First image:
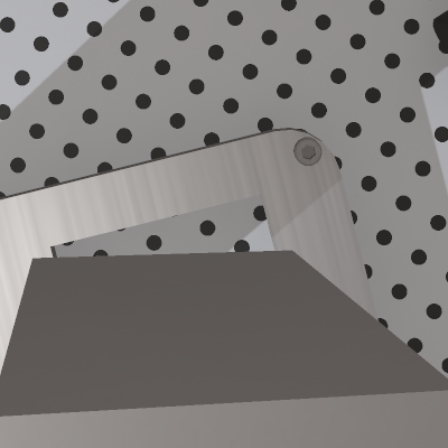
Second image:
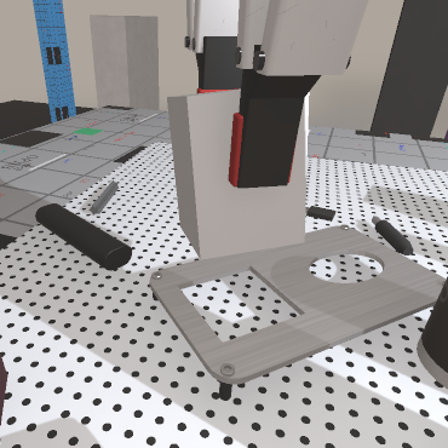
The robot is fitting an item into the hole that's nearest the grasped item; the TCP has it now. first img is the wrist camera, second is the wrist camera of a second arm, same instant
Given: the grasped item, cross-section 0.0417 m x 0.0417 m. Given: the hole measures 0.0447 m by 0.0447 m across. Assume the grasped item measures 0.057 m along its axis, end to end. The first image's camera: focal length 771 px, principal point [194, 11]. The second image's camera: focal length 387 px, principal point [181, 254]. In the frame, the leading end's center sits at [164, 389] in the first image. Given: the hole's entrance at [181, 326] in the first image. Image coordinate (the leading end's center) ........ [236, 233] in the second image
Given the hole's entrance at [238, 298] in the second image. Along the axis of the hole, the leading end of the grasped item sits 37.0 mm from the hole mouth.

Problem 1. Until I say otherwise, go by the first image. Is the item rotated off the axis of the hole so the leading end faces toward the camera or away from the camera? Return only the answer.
away

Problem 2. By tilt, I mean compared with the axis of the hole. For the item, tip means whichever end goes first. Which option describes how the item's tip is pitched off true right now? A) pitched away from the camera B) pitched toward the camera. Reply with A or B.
A

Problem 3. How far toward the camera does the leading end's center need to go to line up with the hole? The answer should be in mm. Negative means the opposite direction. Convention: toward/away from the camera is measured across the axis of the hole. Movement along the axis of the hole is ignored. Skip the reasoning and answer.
-4.7

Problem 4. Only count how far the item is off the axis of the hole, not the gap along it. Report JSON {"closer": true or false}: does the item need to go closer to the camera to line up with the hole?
{"closer": false}

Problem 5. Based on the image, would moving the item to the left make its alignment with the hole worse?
Yes

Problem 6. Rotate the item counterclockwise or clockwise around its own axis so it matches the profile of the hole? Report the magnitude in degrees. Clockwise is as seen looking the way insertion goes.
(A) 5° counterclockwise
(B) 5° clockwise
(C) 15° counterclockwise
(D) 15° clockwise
C

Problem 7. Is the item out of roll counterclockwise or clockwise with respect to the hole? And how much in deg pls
clockwise, 15°

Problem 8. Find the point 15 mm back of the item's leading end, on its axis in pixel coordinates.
[176, 432]

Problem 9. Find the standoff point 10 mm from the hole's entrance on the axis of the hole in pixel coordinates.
[179, 347]

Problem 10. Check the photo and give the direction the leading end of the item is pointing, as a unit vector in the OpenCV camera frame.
[-0.14, 0.08, 0.99]

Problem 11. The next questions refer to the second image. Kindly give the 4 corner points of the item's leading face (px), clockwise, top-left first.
[180, 226], [263, 213], [304, 242], [200, 260]

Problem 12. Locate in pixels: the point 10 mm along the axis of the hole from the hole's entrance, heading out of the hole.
[240, 282]

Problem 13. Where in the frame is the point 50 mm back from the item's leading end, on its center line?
[231, 110]

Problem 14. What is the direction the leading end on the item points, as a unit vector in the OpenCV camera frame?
[0.10, 0.92, 0.39]

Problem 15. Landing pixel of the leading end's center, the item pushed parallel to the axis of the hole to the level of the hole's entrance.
[229, 301]

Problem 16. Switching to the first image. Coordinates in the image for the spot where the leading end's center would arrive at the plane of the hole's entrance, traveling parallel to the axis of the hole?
[175, 302]
